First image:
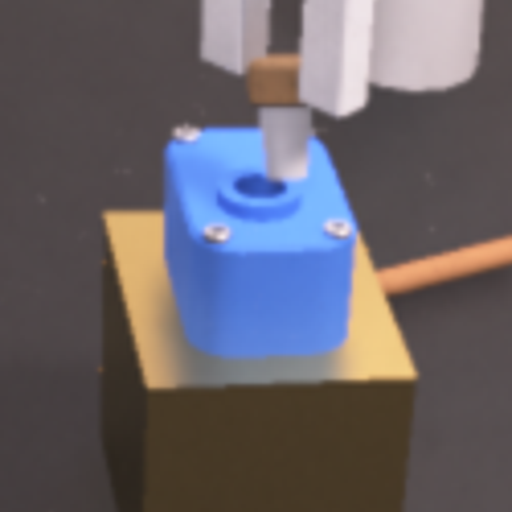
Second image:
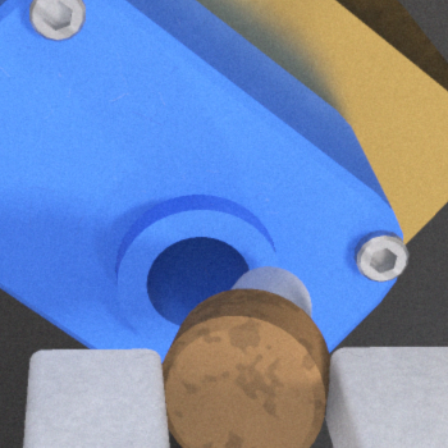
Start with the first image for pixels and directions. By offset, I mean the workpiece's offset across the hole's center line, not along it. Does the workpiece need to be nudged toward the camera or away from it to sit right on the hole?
Away from it

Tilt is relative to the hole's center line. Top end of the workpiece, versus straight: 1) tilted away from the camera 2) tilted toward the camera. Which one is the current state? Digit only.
1

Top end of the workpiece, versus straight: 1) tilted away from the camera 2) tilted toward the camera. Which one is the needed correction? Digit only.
2

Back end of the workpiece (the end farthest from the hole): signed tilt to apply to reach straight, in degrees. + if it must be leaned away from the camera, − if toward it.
-17°

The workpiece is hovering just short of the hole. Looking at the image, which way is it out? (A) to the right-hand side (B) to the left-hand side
A

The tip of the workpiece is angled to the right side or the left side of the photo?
It is angled to the right side.

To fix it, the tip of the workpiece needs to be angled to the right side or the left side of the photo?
It needs to be angled to the left side.
